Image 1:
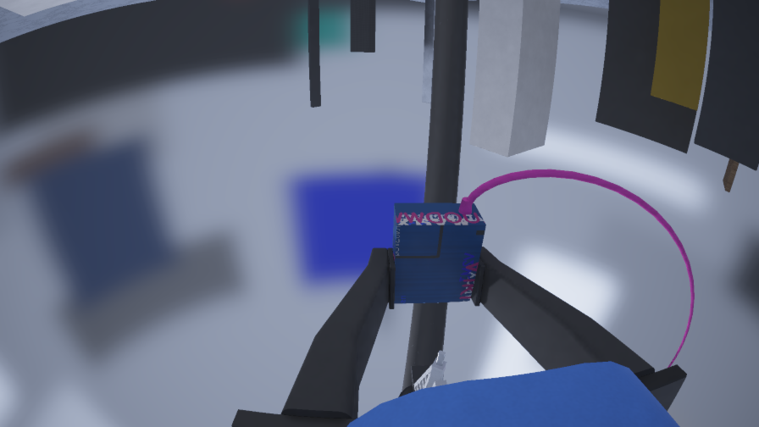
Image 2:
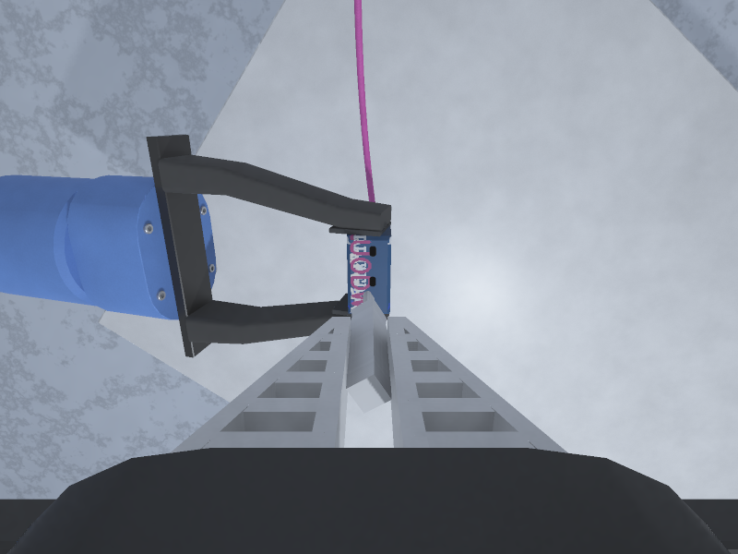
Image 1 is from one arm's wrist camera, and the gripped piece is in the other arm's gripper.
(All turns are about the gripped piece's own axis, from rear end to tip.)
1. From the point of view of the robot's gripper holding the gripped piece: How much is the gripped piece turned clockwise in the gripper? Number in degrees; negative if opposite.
-31
